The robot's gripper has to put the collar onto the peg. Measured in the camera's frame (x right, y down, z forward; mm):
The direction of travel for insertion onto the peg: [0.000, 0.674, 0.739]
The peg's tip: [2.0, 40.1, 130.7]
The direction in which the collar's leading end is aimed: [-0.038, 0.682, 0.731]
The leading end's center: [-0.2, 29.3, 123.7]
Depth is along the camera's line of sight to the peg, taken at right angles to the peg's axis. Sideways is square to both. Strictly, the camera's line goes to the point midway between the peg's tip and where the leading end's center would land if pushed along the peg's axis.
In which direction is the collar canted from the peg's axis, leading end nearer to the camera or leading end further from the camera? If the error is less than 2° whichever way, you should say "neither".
neither

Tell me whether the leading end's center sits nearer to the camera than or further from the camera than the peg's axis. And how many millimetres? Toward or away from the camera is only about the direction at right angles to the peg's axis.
Further, 3.3 mm

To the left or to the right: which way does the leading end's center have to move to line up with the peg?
Right

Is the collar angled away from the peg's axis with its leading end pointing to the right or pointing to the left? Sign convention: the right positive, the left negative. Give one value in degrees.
-2
